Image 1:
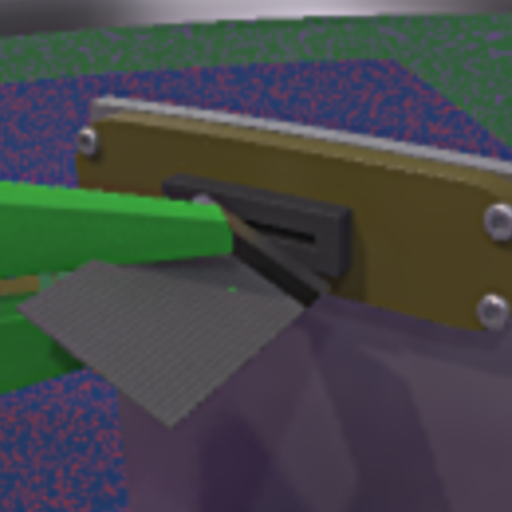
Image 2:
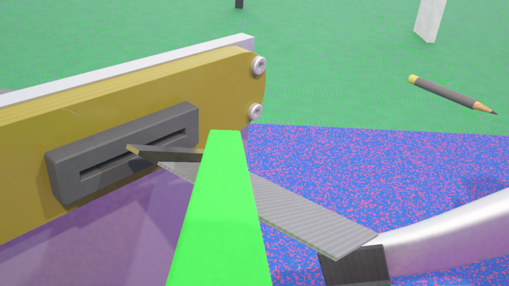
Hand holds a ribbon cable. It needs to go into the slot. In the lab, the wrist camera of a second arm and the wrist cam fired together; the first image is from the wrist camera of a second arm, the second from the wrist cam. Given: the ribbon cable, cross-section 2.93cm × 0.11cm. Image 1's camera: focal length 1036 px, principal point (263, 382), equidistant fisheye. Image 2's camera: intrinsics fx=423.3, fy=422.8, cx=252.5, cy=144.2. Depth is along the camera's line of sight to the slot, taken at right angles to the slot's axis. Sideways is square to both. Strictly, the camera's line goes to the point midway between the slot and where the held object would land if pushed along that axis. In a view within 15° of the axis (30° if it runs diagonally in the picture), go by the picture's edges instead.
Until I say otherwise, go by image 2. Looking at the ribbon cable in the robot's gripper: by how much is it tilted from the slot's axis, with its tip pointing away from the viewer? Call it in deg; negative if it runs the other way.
-4

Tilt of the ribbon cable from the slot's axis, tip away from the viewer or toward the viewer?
Toward

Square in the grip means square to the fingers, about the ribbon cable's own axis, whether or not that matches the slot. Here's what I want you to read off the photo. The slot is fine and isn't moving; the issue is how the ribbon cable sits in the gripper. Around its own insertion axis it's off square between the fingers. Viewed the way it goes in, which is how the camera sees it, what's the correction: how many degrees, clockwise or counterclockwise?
27 degrees counterclockwise

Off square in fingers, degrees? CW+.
+27°

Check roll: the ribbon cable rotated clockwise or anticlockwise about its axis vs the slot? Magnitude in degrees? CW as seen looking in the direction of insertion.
27° clockwise

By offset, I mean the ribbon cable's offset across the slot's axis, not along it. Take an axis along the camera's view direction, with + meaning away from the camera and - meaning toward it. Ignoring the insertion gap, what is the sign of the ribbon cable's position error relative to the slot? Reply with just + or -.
+

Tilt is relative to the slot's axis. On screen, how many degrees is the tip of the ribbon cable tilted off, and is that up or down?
4°, down
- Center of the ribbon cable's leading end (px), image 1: (265, 241)
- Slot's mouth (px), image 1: (245, 226)
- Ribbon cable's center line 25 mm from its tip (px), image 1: (191, 294)
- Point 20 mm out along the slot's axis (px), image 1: (178, 262)
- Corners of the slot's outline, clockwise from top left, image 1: (181, 207), (315, 236), (315, 248), (181, 217)
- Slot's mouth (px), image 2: (138, 152)
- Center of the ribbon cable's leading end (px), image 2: (169, 148)
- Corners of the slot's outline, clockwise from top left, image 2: (80, 172), (186, 128), (186, 135), (81, 180)
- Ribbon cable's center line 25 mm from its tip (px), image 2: (249, 188)
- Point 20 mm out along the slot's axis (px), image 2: (192, 188)
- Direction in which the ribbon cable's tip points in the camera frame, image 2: [-0.80, -0.36, 0.47]
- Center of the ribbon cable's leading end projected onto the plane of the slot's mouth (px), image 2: (161, 143)
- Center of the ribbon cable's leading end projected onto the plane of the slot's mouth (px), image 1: (276, 234)

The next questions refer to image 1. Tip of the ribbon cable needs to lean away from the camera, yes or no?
No

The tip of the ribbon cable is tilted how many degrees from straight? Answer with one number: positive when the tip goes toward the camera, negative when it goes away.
-5°

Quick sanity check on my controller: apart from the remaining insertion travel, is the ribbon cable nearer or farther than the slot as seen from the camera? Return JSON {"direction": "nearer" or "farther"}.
{"direction": "nearer"}
